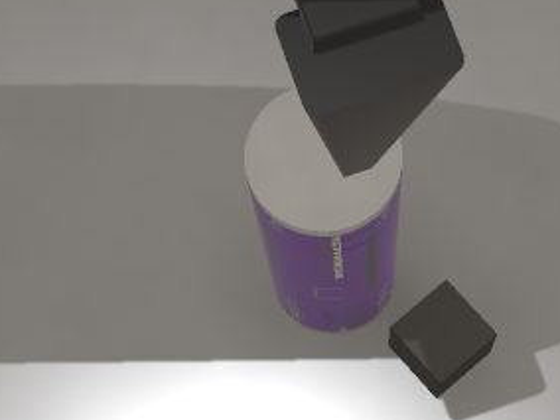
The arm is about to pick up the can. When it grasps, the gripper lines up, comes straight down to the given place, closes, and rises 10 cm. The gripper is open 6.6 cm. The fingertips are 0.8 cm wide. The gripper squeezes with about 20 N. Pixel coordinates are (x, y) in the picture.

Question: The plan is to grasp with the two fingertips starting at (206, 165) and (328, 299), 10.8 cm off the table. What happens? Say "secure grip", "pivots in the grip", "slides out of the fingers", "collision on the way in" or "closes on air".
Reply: slides out of the fingers
